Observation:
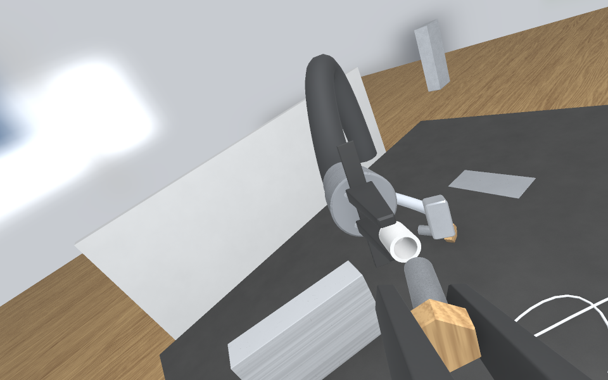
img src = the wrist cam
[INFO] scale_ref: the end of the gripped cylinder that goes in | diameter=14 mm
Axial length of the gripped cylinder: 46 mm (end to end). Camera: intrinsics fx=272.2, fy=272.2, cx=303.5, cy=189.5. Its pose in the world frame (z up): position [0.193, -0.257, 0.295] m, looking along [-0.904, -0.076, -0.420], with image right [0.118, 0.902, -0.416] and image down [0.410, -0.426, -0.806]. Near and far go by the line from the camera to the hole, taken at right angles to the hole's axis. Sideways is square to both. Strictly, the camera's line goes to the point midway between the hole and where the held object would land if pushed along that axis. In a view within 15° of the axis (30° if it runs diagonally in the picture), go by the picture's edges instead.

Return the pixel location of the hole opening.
(405, 248)
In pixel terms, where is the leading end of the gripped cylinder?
(418, 268)
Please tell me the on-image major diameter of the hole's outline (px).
24 px
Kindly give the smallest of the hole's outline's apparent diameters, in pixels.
21 px
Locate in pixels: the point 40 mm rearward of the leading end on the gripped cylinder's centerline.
(439, 333)
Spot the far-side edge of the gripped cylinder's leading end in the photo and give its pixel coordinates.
(426, 278)
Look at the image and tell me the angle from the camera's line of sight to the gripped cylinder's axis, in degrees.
37°
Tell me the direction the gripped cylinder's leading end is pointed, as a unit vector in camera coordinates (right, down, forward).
[0.19, -0.34, 0.92]
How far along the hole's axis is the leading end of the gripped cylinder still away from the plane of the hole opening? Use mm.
35 mm
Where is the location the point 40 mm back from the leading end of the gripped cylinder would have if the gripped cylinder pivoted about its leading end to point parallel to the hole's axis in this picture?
(464, 322)
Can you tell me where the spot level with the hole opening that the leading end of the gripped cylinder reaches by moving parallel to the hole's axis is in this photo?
(394, 241)
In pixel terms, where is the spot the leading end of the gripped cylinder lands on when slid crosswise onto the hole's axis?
(431, 276)
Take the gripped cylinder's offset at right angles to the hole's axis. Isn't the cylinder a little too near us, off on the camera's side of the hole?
Yes
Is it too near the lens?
Yes
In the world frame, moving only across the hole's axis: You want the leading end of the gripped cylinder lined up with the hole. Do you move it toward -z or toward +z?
-z
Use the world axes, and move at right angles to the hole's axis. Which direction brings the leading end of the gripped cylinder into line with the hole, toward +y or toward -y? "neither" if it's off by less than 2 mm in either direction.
+y
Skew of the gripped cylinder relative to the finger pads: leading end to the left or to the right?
right
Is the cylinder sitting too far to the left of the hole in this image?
Yes
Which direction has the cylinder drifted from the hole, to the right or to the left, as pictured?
It has drifted to the left.
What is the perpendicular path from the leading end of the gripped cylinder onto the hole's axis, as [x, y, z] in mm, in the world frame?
[1.7, 4.5, -7.1]
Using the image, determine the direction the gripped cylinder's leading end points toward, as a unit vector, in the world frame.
[-0.95, 0.25, -0.19]
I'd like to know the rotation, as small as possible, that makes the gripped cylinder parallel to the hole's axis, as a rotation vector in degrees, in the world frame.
[-3, -2, 14]
